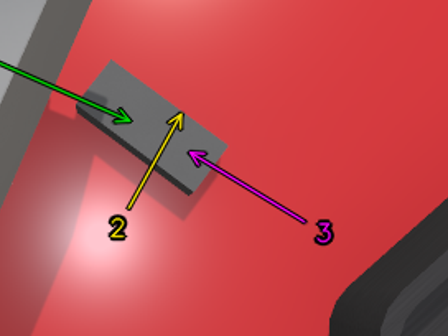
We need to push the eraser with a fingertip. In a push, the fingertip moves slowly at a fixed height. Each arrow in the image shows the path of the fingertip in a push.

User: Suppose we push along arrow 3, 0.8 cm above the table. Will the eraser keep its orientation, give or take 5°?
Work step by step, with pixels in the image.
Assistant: The push goes from (304, 221) to (190, 152).
In the image, it goes mostly left.
The center of mass is at (150, 128).
The push's line passes through the center of mass.
Pushing left, through the center of mass, slides it with almost no turn.
Answer: Yes
